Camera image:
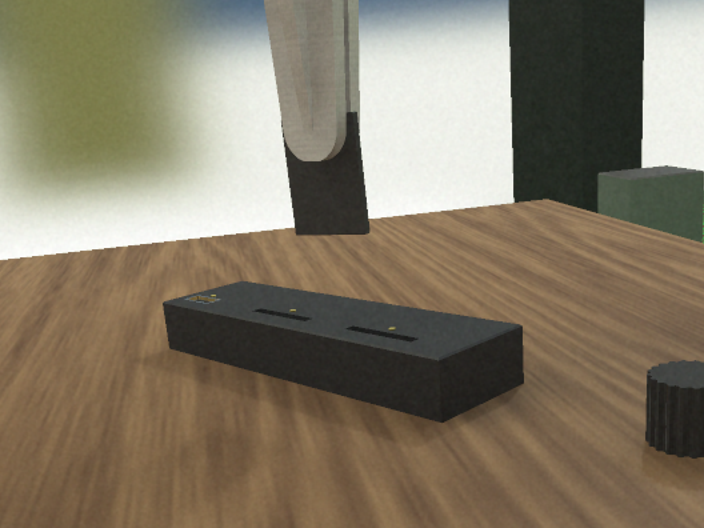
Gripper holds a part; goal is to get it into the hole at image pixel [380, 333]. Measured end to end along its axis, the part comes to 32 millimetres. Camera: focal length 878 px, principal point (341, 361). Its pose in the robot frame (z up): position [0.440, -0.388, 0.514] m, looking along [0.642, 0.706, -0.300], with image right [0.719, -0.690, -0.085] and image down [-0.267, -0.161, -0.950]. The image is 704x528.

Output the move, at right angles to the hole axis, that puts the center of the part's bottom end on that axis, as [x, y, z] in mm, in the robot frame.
[1.0, -15.1, 0.0]
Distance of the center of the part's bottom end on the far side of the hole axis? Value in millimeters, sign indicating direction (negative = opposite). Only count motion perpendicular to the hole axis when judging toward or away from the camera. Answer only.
10.2
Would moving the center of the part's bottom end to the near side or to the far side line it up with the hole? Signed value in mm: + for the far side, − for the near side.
-10.2
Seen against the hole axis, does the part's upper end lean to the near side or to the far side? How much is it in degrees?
Far side, 1.0°
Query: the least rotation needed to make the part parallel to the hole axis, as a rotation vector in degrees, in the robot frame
[2, 1, 0]
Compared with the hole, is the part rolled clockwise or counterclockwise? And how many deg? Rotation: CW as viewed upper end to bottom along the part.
Counterclockwise, 11.4°
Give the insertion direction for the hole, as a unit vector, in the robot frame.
[0.00, 0.00, -1.00]
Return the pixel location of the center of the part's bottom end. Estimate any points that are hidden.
(332, 234)
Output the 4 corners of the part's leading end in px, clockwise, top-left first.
(296, 235), (300, 234), (370, 233), (366, 234)
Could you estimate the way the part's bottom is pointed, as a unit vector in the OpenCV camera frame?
[0.12, 0.95, 0.28]
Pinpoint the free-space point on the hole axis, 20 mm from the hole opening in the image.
(375, 262)
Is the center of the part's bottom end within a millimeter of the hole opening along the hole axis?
No
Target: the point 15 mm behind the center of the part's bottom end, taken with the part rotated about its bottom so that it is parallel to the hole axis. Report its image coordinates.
(327, 179)
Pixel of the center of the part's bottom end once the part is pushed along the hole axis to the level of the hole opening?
(340, 327)
